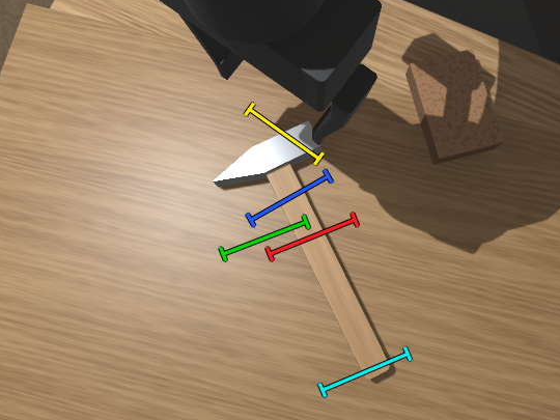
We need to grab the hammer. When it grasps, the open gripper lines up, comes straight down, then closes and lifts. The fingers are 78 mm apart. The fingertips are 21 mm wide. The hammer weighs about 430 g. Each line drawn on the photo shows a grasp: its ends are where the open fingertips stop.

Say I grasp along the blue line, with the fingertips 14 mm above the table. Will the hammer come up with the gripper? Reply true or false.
true
